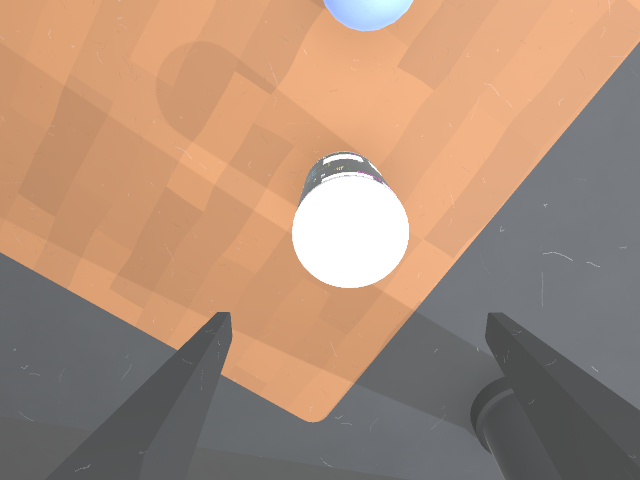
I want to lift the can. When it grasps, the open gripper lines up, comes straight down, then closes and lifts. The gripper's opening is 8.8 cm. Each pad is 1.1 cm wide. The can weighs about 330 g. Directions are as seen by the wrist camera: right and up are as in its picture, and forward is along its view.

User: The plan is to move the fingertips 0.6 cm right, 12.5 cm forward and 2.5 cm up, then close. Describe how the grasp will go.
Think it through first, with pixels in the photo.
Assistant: Open fingertips: [281, 246] and [417, 246]
Their height above the table: 9.2 cm
Way in: clear.
The fingers overlap it by 3.0 cm from their tips.
Width at the pads: 6.2 cm
Once gripped, the pads press on it about 15° from head-on.
Weight: about 330 g
Center of mass: [346, 208], 1.7 cm horizontally from the middle of where it's gripped
The pads can hold that.
Answer: It's held firmly, and lifts cleanly.
